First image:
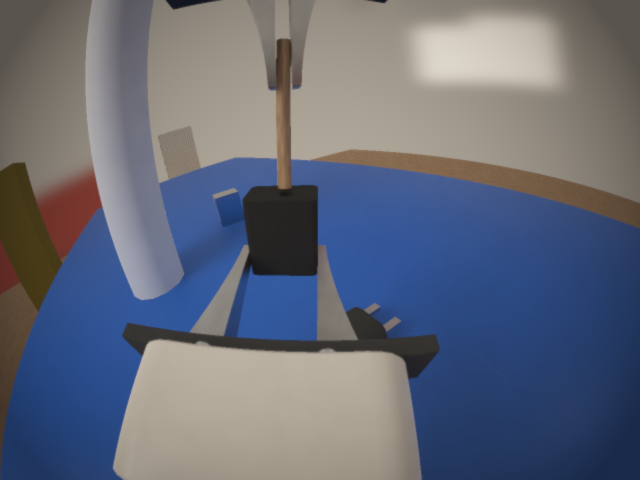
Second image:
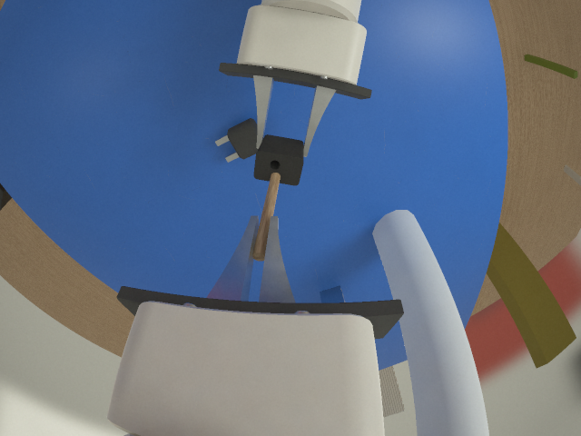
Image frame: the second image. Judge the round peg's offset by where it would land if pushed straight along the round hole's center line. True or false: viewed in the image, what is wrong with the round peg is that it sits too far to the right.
True
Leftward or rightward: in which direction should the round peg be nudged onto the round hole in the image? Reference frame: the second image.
Leftward
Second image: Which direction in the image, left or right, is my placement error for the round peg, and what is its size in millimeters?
Right, 2.0 mm
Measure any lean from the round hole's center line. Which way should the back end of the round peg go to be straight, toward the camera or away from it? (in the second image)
Toward the camera, by 6°.
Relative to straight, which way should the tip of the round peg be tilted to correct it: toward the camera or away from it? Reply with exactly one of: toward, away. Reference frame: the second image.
away
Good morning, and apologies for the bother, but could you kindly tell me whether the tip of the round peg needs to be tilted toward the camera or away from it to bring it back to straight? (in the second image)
Away
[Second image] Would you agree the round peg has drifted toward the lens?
No
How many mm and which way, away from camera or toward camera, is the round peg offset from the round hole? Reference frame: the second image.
7.2 mm away from the camera.
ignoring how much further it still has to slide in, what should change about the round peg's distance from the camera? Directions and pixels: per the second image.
make it closer
